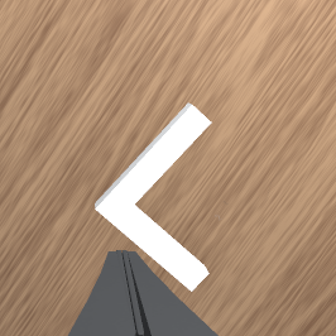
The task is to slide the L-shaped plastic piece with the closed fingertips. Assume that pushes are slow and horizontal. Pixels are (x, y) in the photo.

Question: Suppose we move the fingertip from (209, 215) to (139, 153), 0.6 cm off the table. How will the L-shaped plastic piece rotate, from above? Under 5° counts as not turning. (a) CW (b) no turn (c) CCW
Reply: c
